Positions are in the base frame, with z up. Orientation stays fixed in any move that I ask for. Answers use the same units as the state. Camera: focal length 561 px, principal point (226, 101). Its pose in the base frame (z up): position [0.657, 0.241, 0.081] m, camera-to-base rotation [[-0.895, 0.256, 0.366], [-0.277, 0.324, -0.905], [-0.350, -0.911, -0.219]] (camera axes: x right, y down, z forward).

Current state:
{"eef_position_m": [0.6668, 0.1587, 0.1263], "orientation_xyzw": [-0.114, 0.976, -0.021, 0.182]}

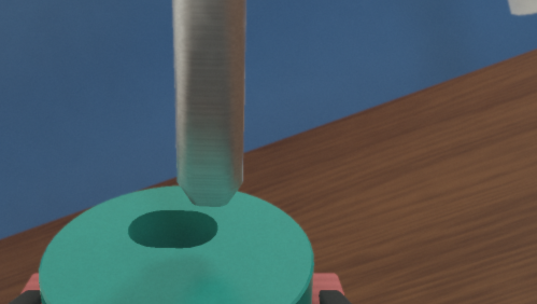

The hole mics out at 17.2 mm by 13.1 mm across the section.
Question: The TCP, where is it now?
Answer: [0.6668, 0.1587, 0.1263]
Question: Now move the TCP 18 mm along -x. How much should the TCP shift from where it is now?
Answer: [-0.0180, 0.0000, 0.0000]
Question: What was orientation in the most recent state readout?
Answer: [-0.114, 0.976, -0.021, 0.182]
